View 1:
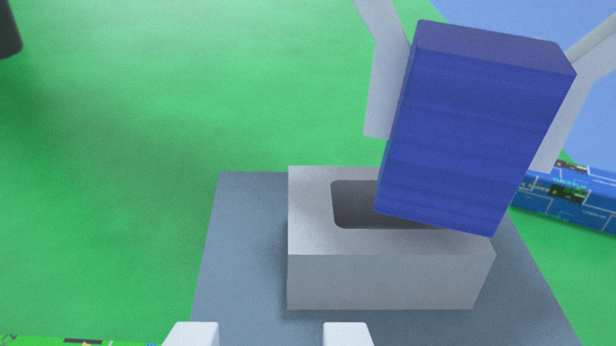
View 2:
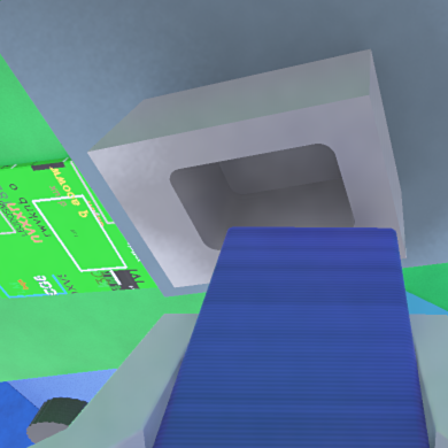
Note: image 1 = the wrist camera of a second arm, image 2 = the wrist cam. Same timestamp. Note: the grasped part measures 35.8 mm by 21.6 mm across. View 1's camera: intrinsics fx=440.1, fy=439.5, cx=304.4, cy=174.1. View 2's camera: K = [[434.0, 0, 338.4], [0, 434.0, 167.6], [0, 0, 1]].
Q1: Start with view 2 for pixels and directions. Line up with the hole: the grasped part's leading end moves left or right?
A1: Left
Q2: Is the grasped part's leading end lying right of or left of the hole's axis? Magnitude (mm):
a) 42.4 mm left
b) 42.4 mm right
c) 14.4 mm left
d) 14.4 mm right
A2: d
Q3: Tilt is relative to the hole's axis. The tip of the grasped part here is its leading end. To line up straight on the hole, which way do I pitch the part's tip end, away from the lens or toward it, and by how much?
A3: Toward the lens, 2°
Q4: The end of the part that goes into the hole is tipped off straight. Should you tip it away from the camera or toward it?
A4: toward
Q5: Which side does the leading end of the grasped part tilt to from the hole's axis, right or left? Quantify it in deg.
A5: Left, 3°
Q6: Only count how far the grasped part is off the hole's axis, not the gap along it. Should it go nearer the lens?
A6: Yes
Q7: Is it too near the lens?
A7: No
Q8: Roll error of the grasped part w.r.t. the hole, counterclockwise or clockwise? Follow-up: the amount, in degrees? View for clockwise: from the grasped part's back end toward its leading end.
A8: Clockwise, 14°
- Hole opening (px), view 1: (388, 203)
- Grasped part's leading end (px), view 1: (432, 202)
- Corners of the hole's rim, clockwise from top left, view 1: (329, 179), (434, 180), (454, 229), (335, 228)
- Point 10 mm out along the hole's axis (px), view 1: (392, 181)
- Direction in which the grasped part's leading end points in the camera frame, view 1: [-0.10, 0.78, 0.62]
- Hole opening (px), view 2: (263, 201)
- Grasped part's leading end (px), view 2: (313, 264)
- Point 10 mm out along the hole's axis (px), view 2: (253, 230)
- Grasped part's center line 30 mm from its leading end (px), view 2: (302, 396)
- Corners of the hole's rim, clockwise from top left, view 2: (164, 171), (331, 140), (357, 230), (208, 251)
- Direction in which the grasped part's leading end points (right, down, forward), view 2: [0.01, -0.53, 0.85]
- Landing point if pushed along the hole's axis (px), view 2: (318, 232)
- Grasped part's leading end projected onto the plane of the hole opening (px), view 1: (425, 226)
